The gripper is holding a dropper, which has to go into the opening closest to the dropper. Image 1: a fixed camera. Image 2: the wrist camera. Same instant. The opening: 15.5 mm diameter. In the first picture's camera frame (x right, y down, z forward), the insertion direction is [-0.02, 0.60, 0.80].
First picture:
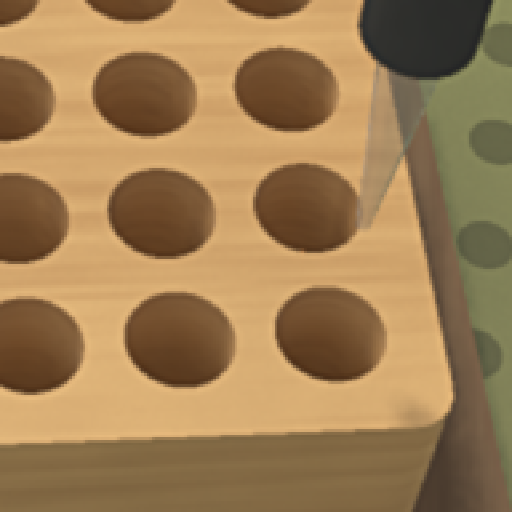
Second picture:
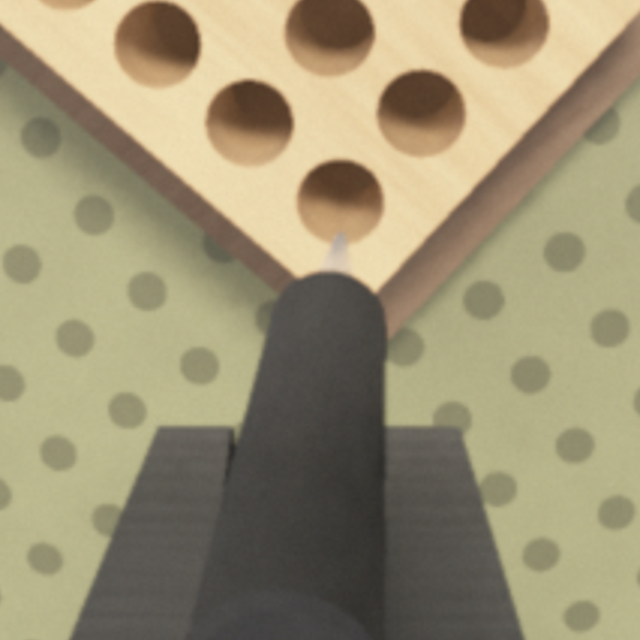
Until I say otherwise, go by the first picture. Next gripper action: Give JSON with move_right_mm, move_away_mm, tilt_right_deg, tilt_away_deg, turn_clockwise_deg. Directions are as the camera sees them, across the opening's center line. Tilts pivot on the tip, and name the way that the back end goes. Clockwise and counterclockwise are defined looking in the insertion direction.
{"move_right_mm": -0.1, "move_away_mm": -1.1, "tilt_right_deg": 0, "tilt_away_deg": 0, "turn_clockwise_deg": 0}
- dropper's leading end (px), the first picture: (362, 225)
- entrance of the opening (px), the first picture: (330, 333)
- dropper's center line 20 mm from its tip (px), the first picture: (388, 136)
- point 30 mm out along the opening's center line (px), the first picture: (365, 212)
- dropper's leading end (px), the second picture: (340, 238)
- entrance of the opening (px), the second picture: (340, 202)
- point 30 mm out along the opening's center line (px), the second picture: (332, 248)
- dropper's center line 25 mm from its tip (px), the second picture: (334, 286)
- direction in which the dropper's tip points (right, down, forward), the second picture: [0.00, -0.32, 0.95]
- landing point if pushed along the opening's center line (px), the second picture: (346, 200)
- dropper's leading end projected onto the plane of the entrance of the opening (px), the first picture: (333, 327)
